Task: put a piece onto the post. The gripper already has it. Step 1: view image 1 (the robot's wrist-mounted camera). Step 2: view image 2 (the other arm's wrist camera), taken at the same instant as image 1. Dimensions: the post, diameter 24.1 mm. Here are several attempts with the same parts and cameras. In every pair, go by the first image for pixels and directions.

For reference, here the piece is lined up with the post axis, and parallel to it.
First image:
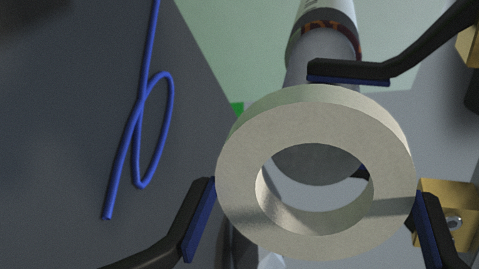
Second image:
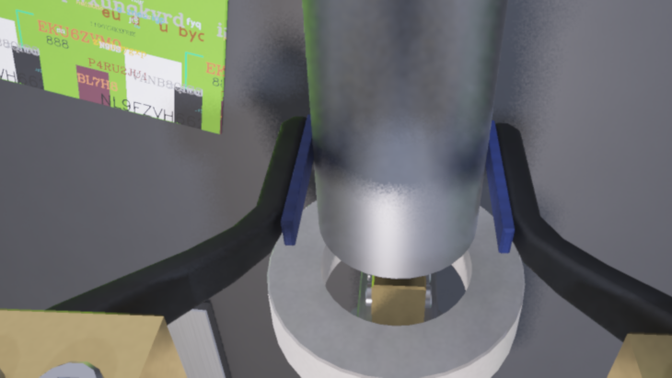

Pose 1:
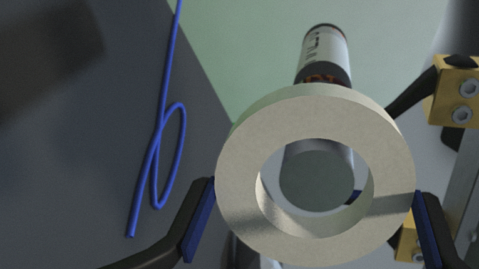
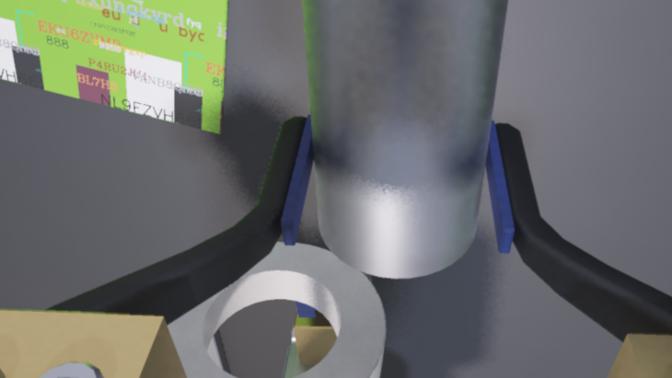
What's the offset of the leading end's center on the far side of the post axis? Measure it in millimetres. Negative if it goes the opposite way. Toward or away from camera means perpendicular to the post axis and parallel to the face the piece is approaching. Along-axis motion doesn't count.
-22.1
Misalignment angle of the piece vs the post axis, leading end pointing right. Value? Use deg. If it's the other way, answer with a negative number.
-3
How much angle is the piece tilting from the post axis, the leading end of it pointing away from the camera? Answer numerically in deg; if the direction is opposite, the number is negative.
4
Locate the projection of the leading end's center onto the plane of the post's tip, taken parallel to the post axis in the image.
[317, 119]
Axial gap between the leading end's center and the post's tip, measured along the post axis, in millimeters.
28.0 mm
